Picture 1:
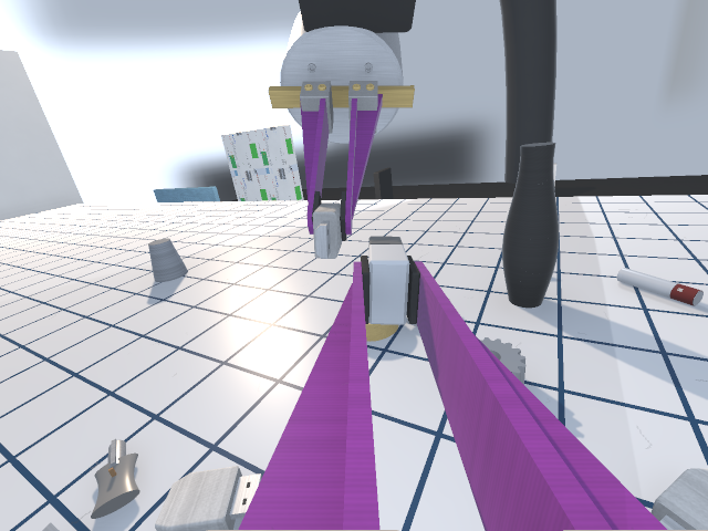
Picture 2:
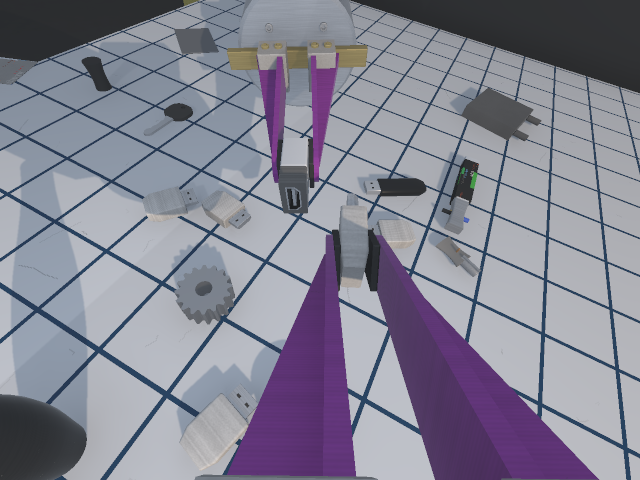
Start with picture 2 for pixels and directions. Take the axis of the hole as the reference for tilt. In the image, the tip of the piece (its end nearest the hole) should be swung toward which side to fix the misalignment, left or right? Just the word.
left
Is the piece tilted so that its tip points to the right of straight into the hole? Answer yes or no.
yes
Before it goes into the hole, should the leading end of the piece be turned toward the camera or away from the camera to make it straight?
toward
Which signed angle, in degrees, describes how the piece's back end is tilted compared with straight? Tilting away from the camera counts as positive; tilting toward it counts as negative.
-2°
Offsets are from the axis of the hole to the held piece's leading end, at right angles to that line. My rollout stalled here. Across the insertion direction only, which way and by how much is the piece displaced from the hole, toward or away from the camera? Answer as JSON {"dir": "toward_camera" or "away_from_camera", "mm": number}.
{"dir": "toward_camera", "mm": 6}
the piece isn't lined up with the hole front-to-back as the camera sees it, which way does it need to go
back, away from the camera
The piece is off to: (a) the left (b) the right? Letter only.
b
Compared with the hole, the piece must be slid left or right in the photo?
Left
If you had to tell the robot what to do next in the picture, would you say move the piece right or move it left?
I'd say move it left.
